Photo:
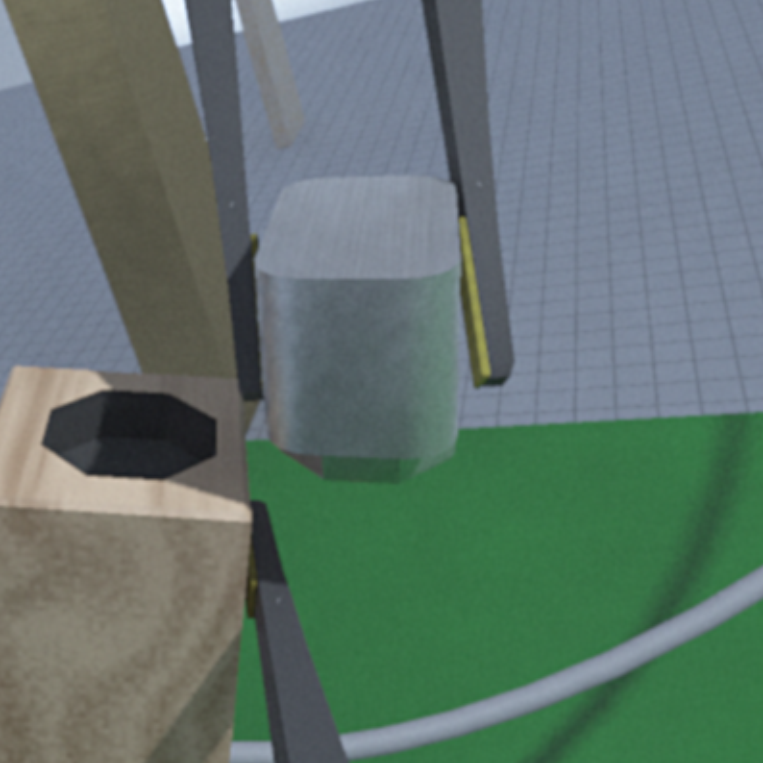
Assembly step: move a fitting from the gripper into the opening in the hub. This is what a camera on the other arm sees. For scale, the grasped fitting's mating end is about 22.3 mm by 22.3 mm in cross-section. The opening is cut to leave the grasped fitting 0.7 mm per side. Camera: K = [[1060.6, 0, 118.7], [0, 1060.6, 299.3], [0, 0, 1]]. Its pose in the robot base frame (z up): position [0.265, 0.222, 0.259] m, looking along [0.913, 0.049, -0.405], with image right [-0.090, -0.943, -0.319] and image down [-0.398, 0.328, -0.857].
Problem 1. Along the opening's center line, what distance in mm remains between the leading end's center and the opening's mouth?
2.9 mm
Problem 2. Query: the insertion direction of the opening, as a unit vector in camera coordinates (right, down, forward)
[-0.03, 0.92, 0.40]
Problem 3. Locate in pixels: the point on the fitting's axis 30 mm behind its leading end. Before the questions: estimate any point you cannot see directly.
(361, 224)
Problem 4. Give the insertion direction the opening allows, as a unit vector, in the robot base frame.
[0.00, 0.34, -0.94]
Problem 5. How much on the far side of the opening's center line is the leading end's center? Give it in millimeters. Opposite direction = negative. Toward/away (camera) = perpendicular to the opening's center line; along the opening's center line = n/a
-0.5
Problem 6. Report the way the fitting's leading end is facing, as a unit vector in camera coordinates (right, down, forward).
[0.11, 0.91, 0.39]
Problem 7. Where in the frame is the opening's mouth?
(130, 431)
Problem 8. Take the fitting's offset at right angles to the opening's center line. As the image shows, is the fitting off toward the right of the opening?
Yes
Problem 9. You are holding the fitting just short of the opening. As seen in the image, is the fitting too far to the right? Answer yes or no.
Yes
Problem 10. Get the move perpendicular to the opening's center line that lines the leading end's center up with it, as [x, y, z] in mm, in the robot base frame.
[8.0, 28.5, 10.4]
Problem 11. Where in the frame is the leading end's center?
(365, 437)
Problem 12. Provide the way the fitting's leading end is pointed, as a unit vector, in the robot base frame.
[-0.01, 0.21, -0.98]
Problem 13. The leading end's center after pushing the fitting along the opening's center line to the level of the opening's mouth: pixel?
(363, 456)
